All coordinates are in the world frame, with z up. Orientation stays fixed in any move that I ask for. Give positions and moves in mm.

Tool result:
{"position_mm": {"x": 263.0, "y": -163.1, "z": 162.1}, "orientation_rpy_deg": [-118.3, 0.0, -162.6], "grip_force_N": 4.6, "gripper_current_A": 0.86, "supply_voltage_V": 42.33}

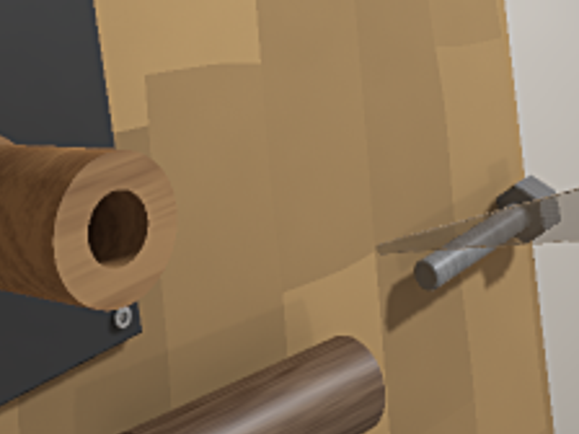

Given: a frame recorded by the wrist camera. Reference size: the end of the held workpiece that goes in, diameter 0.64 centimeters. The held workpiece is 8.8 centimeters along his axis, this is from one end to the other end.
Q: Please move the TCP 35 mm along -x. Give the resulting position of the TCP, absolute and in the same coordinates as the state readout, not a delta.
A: {"x": 228.0, "y": -163.1, "z": 162.1}
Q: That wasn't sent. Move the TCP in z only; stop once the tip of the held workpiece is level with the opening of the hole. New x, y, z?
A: {"x": 263.0, "y": -163.1, "z": 108.6}
